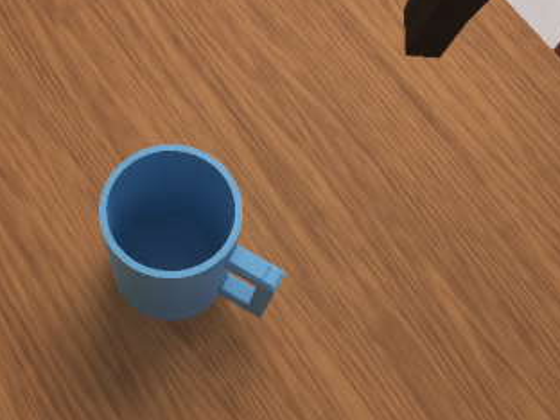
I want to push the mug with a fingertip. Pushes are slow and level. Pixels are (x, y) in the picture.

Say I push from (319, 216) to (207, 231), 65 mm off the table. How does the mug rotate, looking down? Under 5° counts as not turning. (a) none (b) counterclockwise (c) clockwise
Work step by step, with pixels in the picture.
In the picture, it goes mostly left.
The center of mass is at (180, 248). Projected to the push's height, it's at (181, 233).
The push's line passes through the center of mass.
Pushing left, through the center of mass, slides it with almost no turn.
Answer: a
